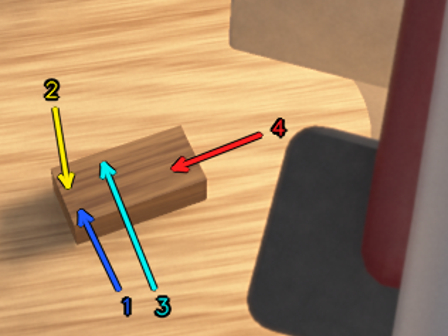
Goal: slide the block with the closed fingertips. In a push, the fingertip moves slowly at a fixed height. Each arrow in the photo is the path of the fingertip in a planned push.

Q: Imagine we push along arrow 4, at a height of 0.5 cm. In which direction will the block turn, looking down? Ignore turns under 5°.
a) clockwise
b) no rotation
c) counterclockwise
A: b
